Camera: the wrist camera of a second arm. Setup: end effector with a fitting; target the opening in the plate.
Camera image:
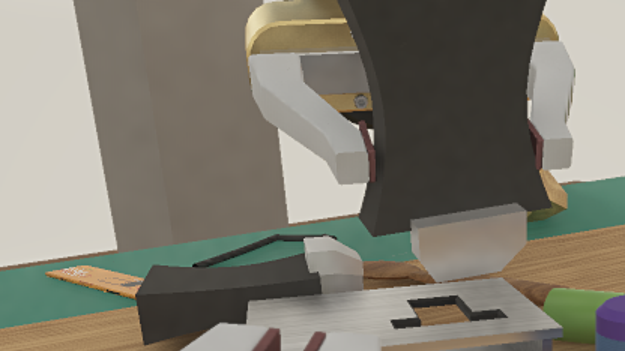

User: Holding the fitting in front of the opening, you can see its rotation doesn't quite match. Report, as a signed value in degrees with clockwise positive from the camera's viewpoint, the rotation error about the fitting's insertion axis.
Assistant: -7 degrees
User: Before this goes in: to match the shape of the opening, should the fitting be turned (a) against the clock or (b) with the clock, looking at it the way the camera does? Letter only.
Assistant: b
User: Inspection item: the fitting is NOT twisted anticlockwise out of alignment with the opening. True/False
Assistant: False
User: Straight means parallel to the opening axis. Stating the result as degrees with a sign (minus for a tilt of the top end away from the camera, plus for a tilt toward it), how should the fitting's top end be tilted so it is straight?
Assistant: -11°
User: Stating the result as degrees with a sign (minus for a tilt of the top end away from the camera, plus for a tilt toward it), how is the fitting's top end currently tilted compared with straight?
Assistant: +11°
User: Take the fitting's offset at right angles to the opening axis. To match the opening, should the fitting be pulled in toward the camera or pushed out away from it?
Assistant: Pushed out
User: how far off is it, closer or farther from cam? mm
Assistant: closer, 4.1 mm
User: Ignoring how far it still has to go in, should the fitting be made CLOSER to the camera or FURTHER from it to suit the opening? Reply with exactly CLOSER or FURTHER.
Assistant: FURTHER
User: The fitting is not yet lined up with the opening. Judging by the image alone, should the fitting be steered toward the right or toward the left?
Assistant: Toward the left
